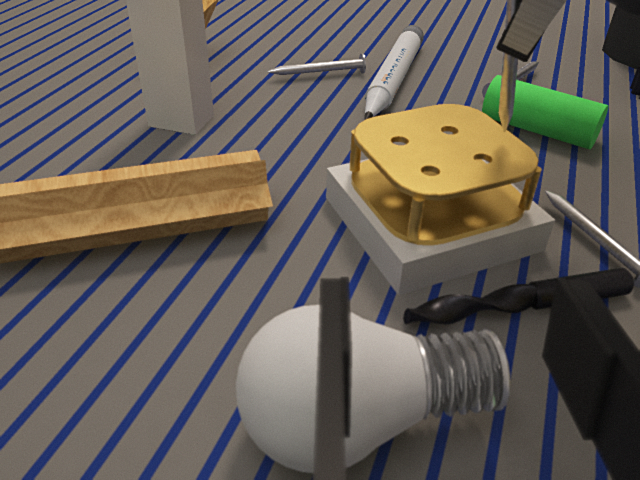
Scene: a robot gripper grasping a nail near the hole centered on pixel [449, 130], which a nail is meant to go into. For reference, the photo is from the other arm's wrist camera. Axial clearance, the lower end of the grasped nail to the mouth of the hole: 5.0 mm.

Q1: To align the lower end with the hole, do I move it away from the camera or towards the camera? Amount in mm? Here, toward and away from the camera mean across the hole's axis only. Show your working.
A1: Lower end at [504, 131], hole at [449, 130]
Gap along the axis ≈ 5.0 mm
Pushed straight in, it lands at [502, 141]
Its miss has a component of 3.3 px towards the camera
Scale that way ≈ 1.1 px/mm
Offset = 3.3 / 1.1 = 3.0 mm
=> away, 3.0 mm
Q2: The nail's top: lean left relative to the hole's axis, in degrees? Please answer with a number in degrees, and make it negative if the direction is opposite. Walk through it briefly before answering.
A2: Lower end at [504, 131]
50 mm back along its center line: [514, 13]
If it were straight, that would be at [532, 14]
The difference has a component of 18.2 px left
At about 2.72 px/mm, that's 18.2 / 2.72 = 6.7 mm
Its top leans asin(6.7 / 50) = 8° that way, so its lower end points right
=> 8
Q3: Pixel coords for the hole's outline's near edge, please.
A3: [448, 134]
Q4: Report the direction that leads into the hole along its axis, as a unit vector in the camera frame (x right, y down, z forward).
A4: [-0.02, 0.77, 0.64]
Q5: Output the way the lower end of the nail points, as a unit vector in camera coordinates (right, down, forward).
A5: [0.11, 0.80, 0.59]
